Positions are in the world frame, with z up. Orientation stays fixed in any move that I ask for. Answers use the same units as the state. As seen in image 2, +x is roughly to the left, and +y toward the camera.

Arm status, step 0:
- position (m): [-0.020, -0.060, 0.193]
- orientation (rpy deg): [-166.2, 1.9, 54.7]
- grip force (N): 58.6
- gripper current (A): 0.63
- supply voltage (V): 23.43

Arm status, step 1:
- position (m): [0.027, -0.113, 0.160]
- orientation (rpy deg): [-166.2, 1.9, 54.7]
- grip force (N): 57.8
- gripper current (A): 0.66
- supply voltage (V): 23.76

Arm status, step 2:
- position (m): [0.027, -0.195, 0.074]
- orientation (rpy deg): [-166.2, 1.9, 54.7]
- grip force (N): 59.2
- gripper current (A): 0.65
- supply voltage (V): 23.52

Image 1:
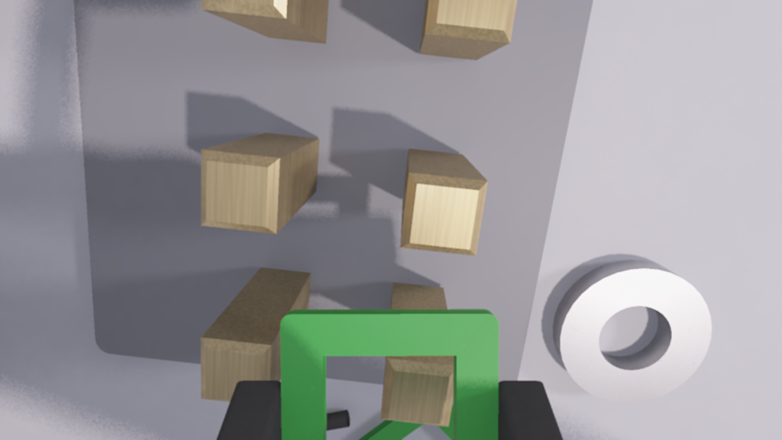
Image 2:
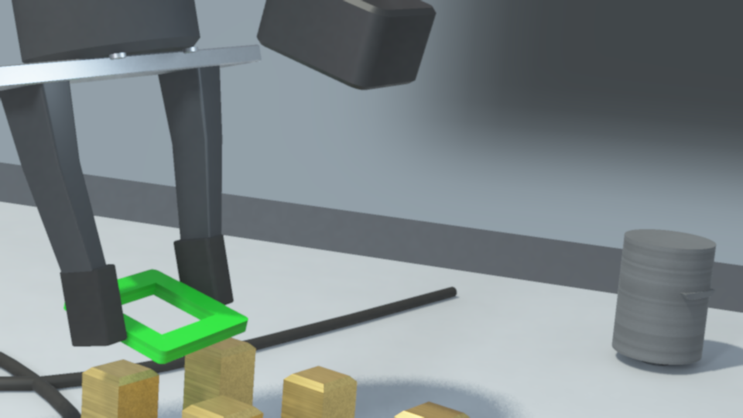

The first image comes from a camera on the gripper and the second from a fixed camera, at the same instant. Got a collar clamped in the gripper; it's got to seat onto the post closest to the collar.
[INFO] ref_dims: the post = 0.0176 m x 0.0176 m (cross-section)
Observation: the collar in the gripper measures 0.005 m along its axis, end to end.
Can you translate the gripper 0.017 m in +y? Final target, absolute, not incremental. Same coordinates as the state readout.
[0.027, -0.178, 0.074]
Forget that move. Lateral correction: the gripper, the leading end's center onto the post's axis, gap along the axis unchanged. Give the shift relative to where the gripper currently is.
[0.010, 0.001, 0.000]
